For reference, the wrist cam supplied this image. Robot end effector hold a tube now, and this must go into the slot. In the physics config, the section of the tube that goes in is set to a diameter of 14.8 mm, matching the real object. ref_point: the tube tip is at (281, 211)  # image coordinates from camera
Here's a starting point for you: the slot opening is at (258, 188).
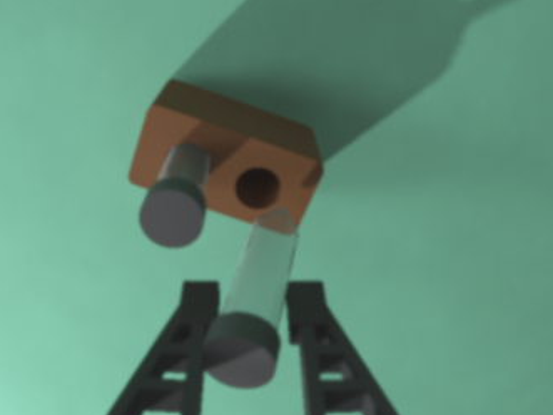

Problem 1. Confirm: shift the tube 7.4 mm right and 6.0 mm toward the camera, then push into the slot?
Not yet. That move goes the wrong way. Tilt the tube's back end 11° right and 3° toward the camera, pivoting on its tip. Shift the tube 7.4 mm left and 6.0 mm toward the camera. Then guide it straight in.
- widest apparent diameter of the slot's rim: 47 px
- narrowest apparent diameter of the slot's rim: 42 px
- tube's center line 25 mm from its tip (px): (268, 255)
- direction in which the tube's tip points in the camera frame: [0.18, -0.49, 0.85]
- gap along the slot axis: 5.5 mm
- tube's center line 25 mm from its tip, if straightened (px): (284, 251)
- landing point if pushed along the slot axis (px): (280, 204)
